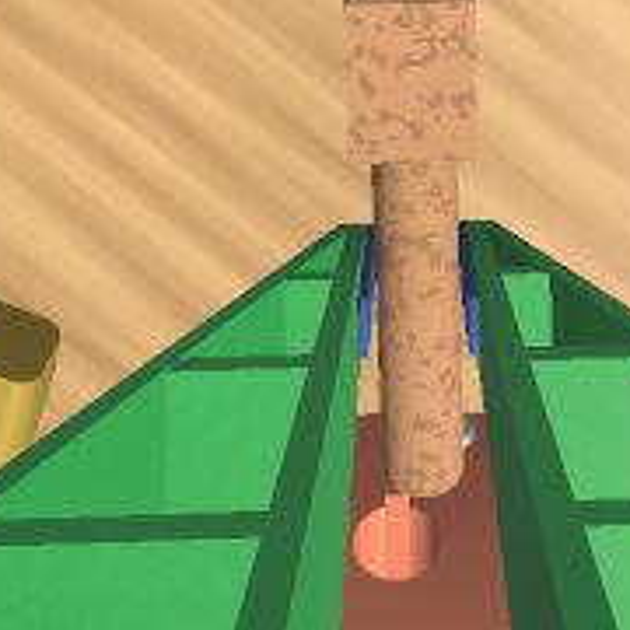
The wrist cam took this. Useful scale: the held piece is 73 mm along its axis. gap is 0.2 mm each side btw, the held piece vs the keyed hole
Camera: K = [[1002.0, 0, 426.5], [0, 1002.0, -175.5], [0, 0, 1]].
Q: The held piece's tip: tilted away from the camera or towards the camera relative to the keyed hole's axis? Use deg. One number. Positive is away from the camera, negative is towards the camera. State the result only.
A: 1
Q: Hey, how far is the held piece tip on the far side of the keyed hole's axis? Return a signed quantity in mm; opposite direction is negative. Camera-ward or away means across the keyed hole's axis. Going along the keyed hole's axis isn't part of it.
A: 5.9
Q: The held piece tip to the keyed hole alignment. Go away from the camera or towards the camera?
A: Towards
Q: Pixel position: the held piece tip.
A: (423, 463)
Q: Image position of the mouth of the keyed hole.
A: (396, 541)
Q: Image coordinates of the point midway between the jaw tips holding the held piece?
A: (416, 246)
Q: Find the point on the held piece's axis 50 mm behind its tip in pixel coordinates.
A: (413, 138)
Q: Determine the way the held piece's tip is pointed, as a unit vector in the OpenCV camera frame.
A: [0.03, 0.99, 0.17]
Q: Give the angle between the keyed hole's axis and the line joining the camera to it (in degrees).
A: 46 degrees
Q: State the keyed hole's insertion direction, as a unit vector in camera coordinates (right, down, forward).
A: [0.00, 0.99, 0.15]
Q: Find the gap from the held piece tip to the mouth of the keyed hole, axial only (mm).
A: 6.8 mm
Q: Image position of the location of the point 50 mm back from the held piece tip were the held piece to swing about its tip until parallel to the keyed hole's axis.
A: (423, 134)
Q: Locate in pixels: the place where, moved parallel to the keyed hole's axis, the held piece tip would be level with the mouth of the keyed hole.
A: (423, 505)
